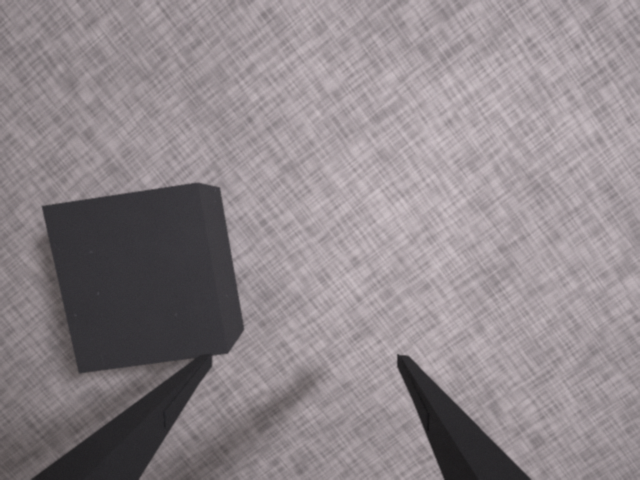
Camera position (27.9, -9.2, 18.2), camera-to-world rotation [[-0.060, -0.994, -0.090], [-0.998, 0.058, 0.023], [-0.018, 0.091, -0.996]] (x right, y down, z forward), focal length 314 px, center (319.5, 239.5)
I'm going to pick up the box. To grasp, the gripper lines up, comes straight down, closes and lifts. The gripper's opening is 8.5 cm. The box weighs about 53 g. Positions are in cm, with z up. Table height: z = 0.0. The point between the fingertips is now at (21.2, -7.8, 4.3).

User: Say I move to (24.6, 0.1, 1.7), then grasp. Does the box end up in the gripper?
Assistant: Yes.

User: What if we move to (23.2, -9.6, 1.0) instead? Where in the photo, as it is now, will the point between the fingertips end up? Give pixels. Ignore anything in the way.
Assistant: (337, 296)

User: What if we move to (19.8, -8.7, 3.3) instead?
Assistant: (325, 375)

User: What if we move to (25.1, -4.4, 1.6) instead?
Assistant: (239, 268)

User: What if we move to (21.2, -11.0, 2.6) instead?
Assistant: (369, 341)

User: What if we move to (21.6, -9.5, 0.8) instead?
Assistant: (338, 321)
